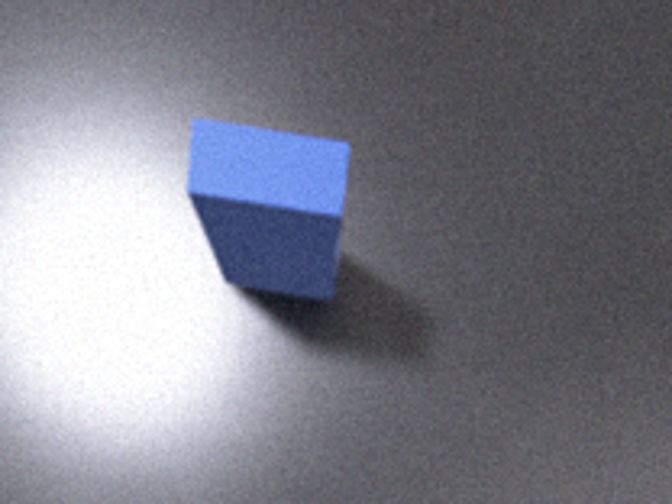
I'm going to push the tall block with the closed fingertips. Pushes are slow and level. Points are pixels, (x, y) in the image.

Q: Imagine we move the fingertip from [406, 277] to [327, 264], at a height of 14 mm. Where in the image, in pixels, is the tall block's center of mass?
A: [276, 226]

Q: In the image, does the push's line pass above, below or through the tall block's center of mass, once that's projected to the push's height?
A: Through it

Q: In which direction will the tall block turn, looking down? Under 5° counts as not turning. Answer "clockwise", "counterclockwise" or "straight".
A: straight
